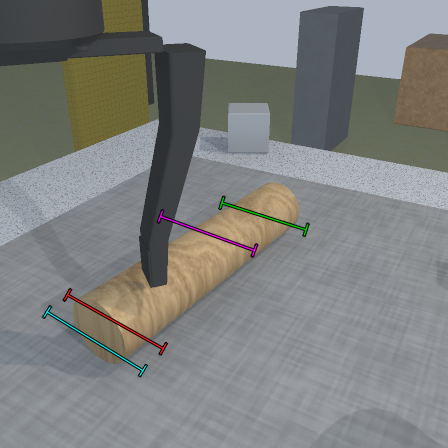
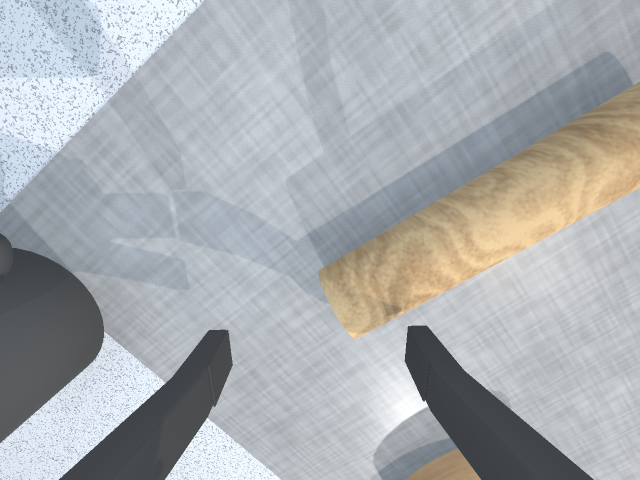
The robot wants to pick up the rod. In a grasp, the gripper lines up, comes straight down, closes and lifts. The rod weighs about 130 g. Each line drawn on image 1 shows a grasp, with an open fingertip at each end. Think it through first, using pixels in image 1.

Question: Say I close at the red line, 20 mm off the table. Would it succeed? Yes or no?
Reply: Open fingertips: [67, 294] and [163, 348]
Way in: clear.
The fingers overlap it by 20 mm from their tips.
Width at the pads: 38 mm
Once gripped, the pads press on it about 5° from head-on.
Weight: about 130 g
Center of mass: [205, 256], 80 mm horizontally from the middle of where it's gripped
The pads can hold that.
Answer: Yes
